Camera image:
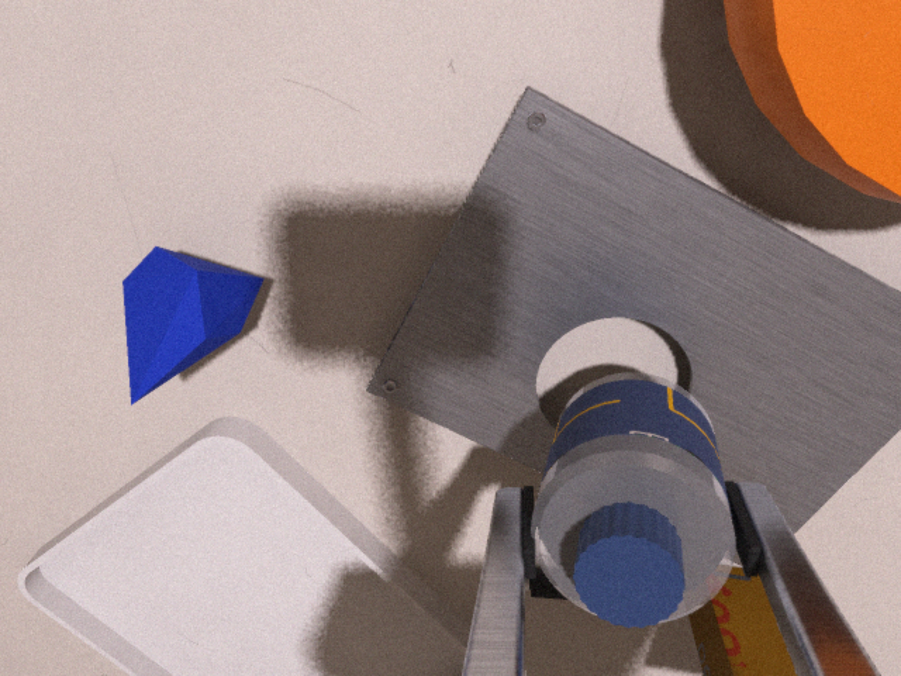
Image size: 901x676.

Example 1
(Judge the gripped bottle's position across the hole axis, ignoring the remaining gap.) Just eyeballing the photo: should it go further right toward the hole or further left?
It should go further left.
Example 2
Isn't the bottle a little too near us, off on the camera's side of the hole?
No
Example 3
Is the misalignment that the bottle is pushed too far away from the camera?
Yes
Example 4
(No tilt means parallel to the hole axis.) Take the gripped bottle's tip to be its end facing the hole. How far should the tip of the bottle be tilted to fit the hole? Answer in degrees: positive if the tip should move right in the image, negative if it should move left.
-6.5°
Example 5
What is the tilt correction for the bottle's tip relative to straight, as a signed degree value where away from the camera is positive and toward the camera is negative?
-11.5°
